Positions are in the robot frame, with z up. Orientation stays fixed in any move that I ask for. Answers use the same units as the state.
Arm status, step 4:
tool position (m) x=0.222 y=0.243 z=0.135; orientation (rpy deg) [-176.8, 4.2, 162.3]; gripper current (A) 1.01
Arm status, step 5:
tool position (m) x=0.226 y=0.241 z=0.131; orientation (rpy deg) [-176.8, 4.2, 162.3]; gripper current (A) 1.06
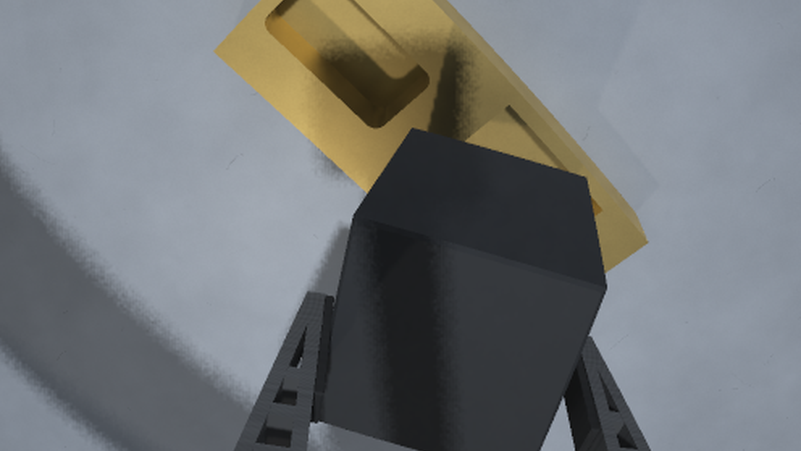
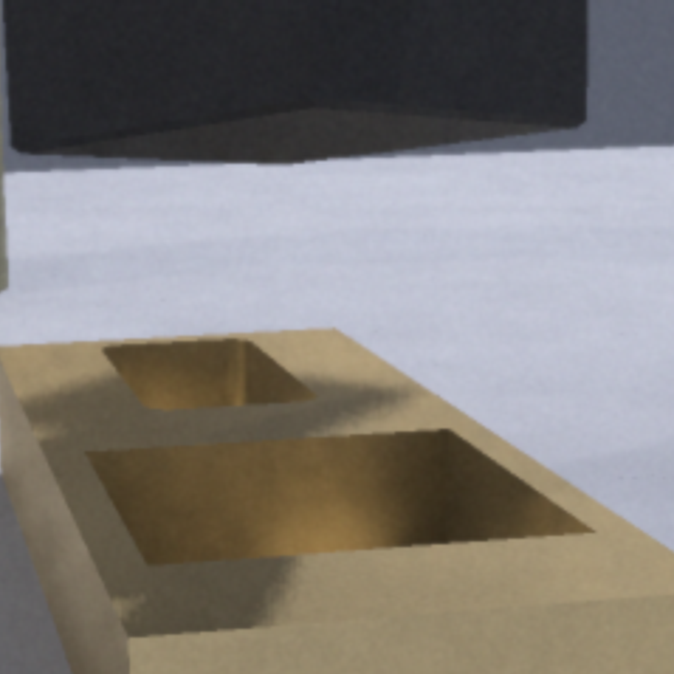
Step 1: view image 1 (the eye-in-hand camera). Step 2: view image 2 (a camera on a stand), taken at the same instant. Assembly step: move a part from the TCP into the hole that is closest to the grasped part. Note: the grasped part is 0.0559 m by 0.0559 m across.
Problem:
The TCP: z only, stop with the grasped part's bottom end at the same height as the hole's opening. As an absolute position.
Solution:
x=0.226 y=0.241 z=0.086

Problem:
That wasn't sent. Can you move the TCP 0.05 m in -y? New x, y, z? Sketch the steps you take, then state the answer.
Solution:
Now at x=0.226 y=0.241 z=0.131
Move by x=0.000 y=-0.050 z=0.000
x: 0.226 + 0.000 = 0.226
y: 0.241 - 0.050 = 0.191
z: 0.131 + 0.000 = 0.131
So: x=0.226 y=0.191 z=0.131

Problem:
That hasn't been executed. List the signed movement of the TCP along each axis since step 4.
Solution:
x=0.004 y=-0.002 z=-0.004
